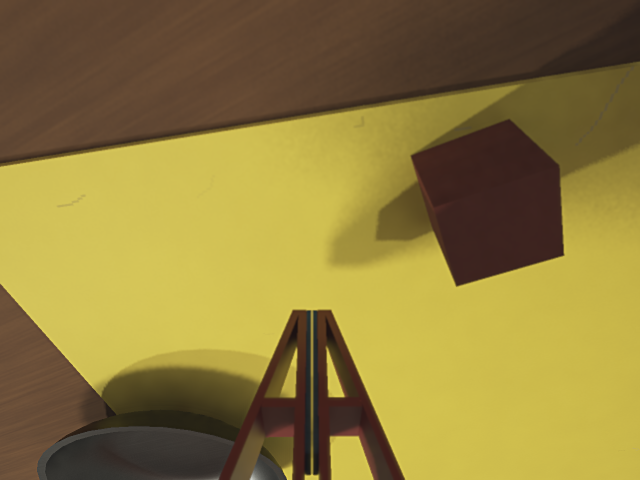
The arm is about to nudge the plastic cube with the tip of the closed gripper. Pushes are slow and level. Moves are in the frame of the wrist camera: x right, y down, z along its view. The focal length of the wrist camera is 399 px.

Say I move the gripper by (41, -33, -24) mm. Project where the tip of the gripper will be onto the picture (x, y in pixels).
(503, 190)

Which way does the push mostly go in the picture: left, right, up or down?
right

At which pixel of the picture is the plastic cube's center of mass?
(482, 202)

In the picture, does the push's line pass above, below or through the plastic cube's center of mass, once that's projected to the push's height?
Above it

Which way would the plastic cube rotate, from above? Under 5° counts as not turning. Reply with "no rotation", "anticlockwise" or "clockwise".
clockwise

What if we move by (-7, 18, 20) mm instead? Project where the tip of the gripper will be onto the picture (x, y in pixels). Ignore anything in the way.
(290, 365)
